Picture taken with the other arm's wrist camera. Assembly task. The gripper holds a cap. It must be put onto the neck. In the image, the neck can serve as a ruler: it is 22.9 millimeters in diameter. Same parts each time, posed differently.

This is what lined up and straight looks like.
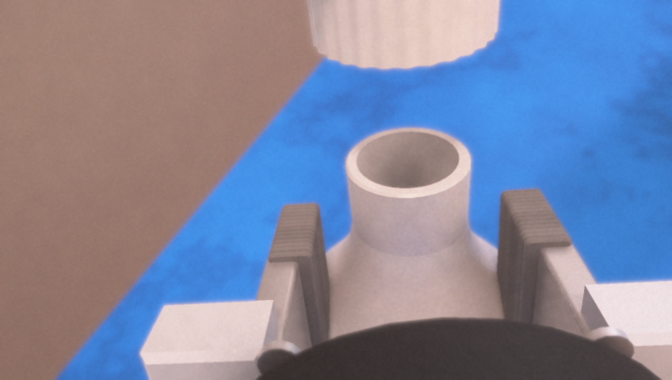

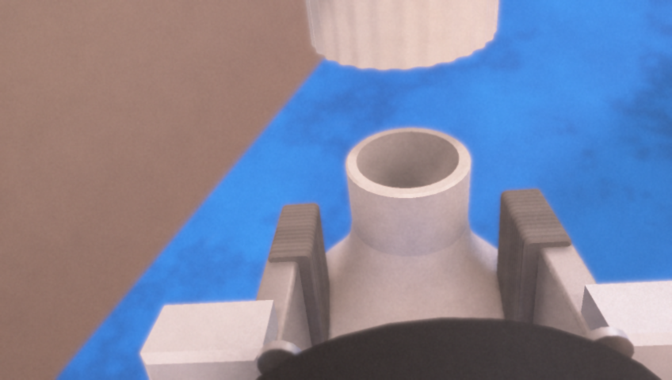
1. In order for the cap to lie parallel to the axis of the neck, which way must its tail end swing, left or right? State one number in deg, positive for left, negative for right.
0
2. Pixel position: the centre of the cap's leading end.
(401, 31)
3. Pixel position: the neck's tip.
(407, 157)
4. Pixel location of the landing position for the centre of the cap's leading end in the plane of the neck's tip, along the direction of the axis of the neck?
(406, 158)

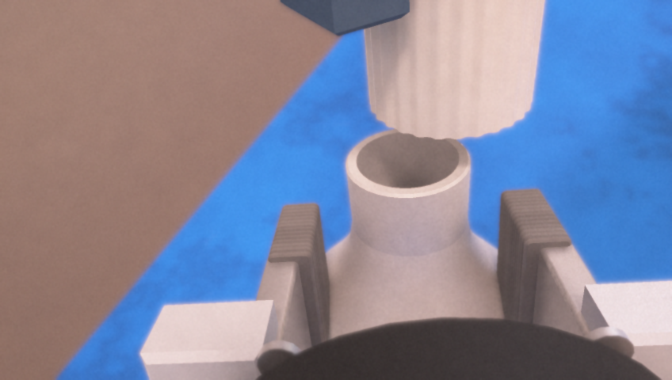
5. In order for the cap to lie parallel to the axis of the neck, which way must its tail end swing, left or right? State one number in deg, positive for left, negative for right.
0
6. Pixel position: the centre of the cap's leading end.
(448, 98)
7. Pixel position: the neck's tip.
(407, 157)
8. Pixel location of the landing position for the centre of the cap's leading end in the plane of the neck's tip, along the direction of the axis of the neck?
(447, 140)
